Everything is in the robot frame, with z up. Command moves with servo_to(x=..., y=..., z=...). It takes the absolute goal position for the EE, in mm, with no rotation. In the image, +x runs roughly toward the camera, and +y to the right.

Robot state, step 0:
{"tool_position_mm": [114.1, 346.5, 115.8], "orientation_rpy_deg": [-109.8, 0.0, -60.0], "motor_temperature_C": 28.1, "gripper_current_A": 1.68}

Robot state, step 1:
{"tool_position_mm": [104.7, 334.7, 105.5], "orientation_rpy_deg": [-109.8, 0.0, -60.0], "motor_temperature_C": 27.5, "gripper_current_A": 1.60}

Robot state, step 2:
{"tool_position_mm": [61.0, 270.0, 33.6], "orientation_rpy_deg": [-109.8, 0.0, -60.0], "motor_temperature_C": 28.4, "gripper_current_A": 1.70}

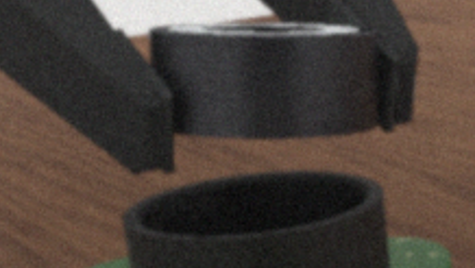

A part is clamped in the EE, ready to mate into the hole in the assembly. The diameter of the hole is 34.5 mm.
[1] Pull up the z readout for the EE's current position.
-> 33.6 mm
